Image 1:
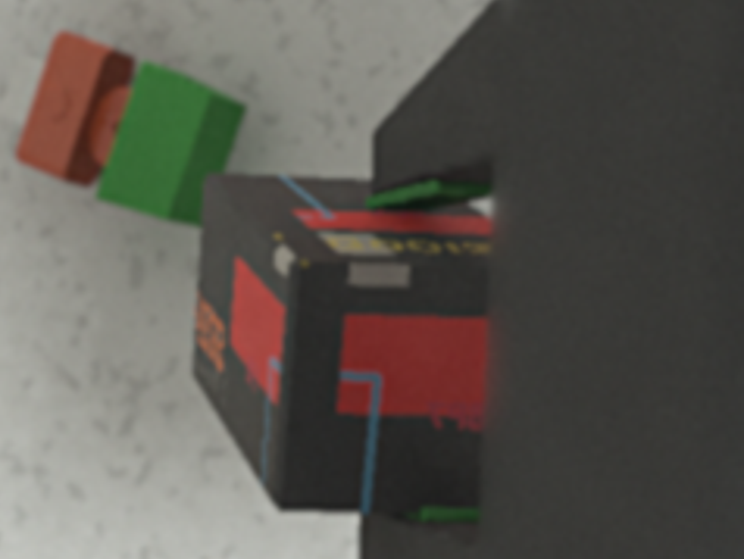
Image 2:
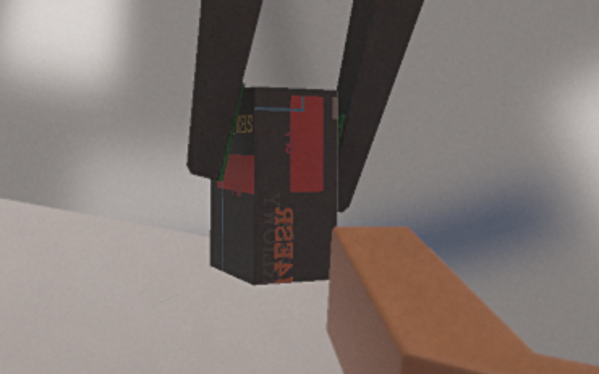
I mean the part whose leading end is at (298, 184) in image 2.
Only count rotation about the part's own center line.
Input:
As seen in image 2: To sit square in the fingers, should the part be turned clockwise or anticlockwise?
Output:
Clockwise

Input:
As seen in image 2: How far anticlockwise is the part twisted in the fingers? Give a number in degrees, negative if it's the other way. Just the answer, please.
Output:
13.7

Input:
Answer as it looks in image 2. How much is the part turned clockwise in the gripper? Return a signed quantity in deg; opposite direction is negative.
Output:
-13.7
